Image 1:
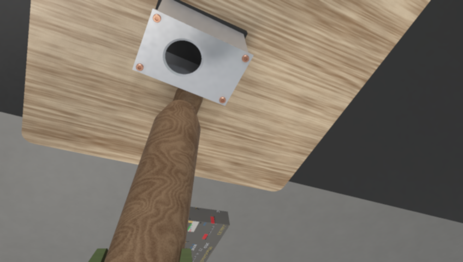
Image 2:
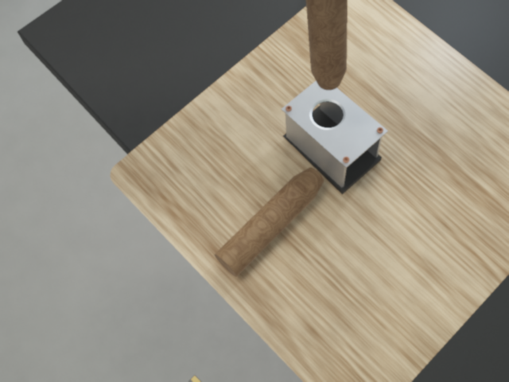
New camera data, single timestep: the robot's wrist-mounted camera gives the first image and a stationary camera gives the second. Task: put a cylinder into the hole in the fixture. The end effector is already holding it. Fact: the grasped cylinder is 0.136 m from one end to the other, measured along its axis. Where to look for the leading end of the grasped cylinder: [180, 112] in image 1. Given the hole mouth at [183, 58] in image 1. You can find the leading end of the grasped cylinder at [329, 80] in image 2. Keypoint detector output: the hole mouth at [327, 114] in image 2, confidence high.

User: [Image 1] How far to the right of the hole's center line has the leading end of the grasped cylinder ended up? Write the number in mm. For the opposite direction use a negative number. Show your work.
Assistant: Tip at [180, 112], hole at [183, 58]
Gap along the axis ≈ 73.4 mm
Pushed straight in, it lands at [186, 68]
Its miss has a component of 4.6 px to the right
Scale that way ≈ 1.13 px/mm
Offset = 4.6 / 1.13 = 4.1 mm
So: 4.1

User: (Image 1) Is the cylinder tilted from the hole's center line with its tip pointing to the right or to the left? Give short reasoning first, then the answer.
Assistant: Tip at [180, 112]
50 mm back along its center line: [169, 159]
If it were straight, that would be at [174, 159]
The difference has a component of 5.0 px to the left
At about 1.73 px/mm, that's 5.0 / 1.73 = 2.9 mm
Its back end leans asin(2.9 / 50) = 3° that way, so its tip points to the right
So: right

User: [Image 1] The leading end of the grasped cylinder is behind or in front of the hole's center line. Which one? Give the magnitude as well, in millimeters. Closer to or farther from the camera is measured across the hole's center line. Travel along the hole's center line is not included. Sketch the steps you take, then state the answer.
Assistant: Image 1: tip at [180, 112], hole at [183, 58]
Image 2: tip at [329, 80], hole at [327, 114]
Let g be the gap along the axis, d the offset away from image 1's camera, and s the offset to the right in image 1
s ≈ 4.0 mm
In image 1 it looks 38.1 mm out along the axis: 0.41 g + 0.91 d - 0.02 s = 38.1
In image 2 it looks 30.4 mm out along the axis: 0.53 g - 0.75 d - 0.4 s = 30.4
Solving: g = 73.1 mm, d = 9.0 mm
So: 9.0 mm behind
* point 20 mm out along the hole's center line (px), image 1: [181, 68]
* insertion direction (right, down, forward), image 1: [-0.06, -0.60, 0.80]
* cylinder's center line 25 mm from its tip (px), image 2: [328, 63]
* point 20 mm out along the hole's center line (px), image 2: [328, 103]
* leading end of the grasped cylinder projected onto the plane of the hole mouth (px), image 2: [326, 122]

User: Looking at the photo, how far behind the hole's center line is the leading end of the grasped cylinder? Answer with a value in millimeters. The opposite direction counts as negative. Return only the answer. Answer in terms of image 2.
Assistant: -9.9
